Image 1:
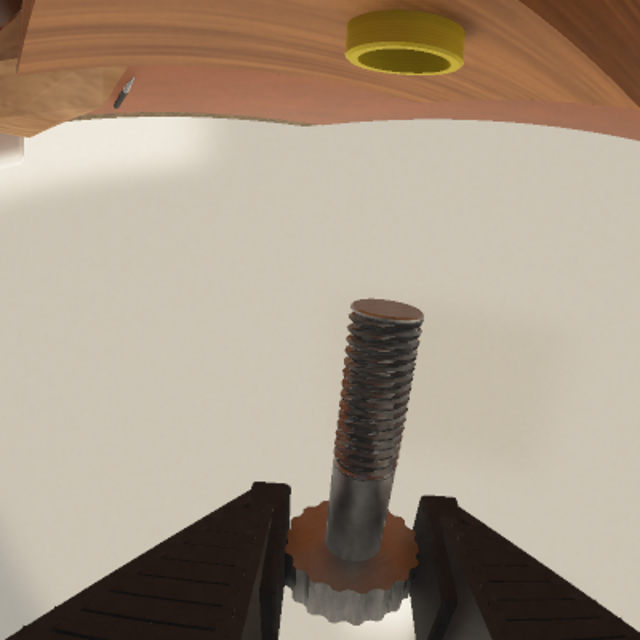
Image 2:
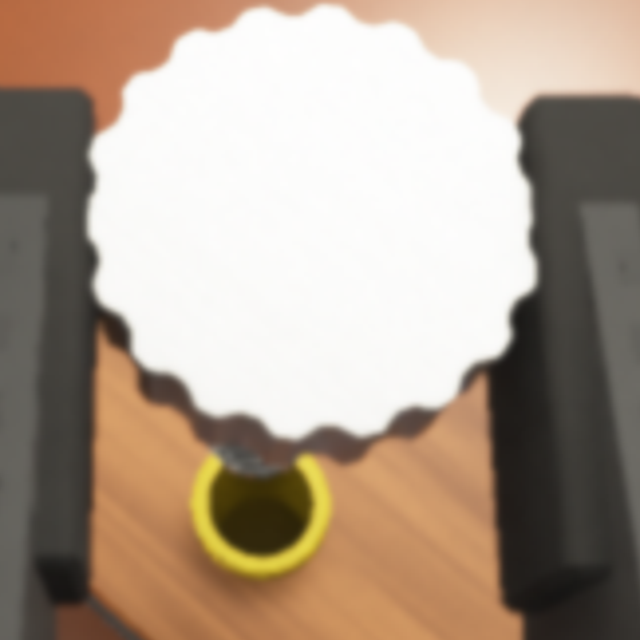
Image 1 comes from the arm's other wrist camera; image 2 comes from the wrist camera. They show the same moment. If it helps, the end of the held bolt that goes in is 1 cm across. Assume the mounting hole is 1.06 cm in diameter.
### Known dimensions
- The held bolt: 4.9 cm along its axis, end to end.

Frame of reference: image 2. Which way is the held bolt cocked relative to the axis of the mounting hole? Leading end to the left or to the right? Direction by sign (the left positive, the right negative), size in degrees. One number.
4

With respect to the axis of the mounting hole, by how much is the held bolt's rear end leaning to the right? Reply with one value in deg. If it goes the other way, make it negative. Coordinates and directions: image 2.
4

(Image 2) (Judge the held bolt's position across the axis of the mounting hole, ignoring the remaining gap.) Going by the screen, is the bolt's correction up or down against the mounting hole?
The correction is down on the screen.

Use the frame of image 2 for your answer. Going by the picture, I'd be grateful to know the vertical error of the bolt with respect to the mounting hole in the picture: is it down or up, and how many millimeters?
Up, 1.6 mm

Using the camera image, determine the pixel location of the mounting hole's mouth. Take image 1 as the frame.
(404, 61)

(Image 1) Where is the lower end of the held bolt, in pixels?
(387, 307)

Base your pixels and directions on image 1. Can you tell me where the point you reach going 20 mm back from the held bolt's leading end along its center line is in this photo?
(368, 439)

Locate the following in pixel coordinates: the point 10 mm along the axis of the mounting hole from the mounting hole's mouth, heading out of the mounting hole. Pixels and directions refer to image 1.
(400, 138)

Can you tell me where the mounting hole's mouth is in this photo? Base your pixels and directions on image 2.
(260, 502)

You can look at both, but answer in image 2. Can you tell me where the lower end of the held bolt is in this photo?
(256, 416)

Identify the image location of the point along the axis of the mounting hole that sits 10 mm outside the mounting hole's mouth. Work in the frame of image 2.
(259, 484)

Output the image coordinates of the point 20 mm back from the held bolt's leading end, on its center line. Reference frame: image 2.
(273, 352)

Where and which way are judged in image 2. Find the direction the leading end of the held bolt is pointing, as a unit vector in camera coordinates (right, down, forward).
[0.01, 0.39, 0.92]

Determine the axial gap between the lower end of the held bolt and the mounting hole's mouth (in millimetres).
31.9

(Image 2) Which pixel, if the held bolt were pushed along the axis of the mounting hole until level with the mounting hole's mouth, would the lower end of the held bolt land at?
(260, 486)

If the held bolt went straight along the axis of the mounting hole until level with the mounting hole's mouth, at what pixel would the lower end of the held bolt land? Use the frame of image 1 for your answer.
(402, 65)
